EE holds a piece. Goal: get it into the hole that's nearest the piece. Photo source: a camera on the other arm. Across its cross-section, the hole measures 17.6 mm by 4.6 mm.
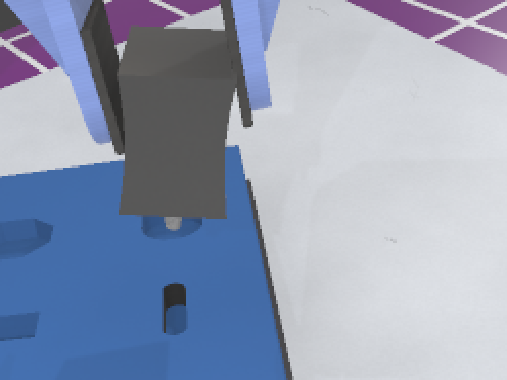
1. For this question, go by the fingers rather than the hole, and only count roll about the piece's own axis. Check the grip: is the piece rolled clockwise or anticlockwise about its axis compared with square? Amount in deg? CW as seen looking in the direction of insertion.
0°
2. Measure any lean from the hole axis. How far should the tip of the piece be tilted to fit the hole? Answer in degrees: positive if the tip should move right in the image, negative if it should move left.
+9°
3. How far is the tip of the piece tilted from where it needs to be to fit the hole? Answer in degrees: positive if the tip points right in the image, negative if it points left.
-9°
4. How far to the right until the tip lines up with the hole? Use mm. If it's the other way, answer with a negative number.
-2.4
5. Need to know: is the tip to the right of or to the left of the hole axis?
Right
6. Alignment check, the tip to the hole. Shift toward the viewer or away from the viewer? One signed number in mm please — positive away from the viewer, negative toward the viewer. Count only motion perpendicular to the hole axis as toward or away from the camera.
-0.5
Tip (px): (173, 212)
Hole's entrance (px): (174, 307)
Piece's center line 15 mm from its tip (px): (176, 126)
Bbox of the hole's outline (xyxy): [162, 283, 187, 334]
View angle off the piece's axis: 65°
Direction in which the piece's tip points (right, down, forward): [-0.03, 0.80, 0.61]
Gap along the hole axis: 18.9 mm
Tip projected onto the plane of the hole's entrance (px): (186, 304)
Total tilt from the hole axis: 9°
